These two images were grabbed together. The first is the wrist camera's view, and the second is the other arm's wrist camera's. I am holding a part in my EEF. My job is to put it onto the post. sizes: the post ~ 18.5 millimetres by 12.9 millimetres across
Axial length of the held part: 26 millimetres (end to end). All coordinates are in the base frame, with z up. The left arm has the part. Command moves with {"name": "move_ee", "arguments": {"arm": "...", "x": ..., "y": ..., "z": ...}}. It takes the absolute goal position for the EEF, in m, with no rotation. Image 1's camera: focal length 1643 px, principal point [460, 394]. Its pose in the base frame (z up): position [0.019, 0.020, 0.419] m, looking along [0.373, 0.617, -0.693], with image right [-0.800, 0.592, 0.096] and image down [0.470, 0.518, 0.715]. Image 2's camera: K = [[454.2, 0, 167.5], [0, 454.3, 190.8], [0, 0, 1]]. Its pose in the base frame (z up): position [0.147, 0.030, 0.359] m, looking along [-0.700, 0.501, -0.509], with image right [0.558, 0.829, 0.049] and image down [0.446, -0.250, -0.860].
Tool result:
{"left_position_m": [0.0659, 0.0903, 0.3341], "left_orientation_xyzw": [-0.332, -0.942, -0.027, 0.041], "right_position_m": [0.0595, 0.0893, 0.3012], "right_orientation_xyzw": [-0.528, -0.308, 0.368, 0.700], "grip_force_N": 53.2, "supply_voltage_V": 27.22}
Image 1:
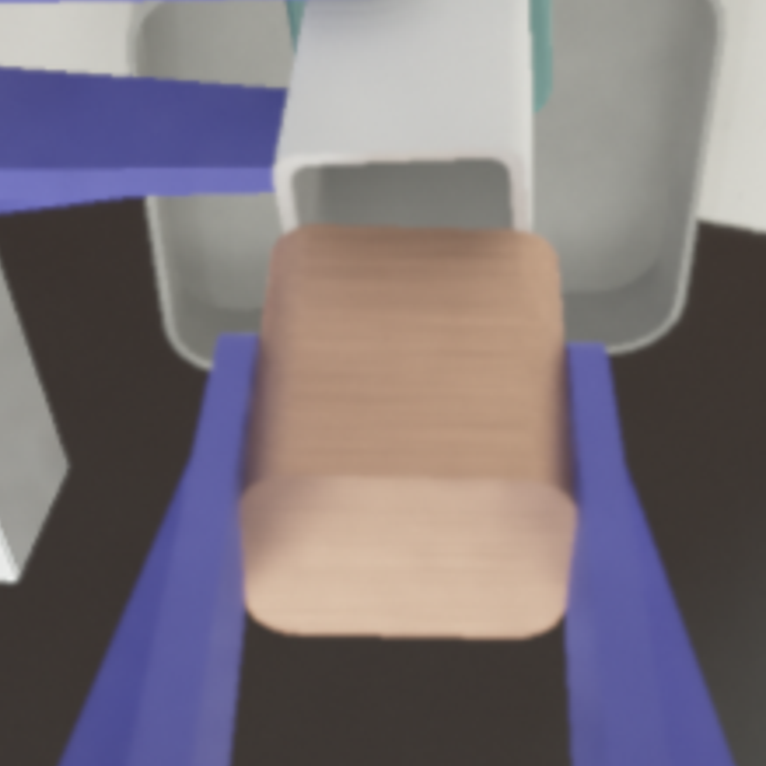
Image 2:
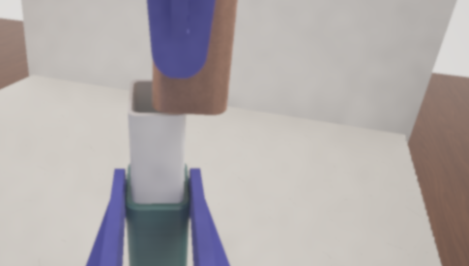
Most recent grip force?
53.2 N
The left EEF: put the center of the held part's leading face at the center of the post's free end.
{"name": "move_ee", "arguments": {"arm": "left", "x": 0.0616, "y": 0.0838, "z": 0.3332}}
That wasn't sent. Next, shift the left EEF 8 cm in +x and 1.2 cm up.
{"name": "move_ee", "arguments": {"arm": "left", "x": 0.1459, "y": 0.0903, "z": 0.3461}}
